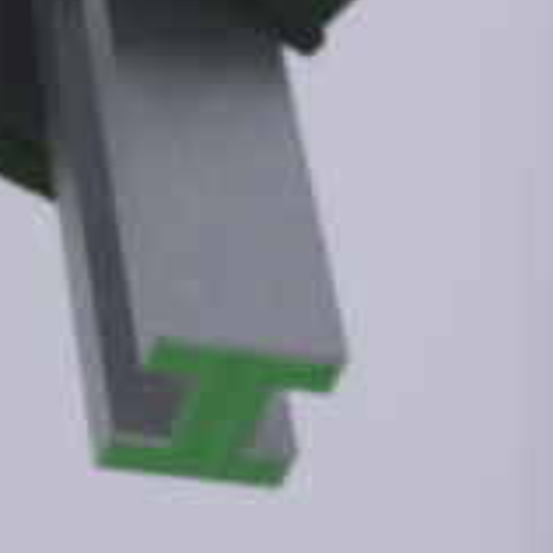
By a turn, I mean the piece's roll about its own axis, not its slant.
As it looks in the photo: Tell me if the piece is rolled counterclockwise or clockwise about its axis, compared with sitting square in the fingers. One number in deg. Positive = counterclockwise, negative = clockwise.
20
